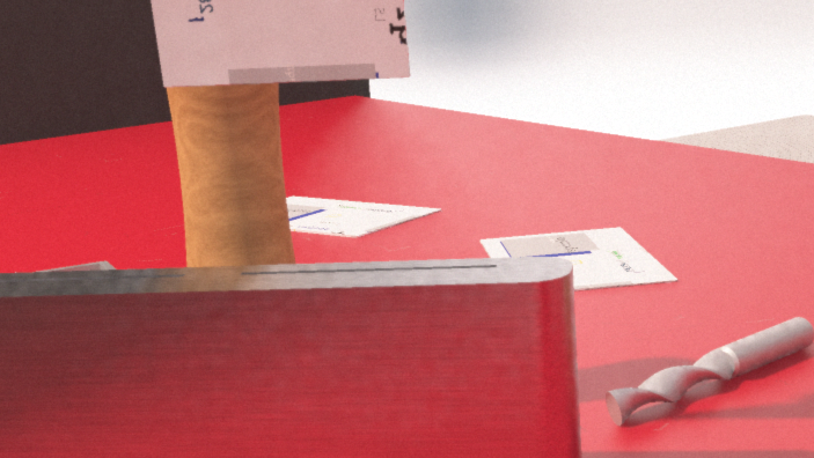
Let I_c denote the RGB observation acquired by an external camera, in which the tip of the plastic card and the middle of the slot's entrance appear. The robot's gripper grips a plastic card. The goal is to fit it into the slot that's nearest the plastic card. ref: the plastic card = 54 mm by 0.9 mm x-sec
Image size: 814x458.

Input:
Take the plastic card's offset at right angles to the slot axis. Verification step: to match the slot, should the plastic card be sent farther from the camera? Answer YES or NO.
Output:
NO
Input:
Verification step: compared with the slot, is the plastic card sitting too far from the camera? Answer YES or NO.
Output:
YES
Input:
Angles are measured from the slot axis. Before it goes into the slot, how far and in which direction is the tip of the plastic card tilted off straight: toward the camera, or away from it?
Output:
8° away from the camera
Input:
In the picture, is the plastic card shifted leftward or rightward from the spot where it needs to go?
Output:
It's shifted leftward.
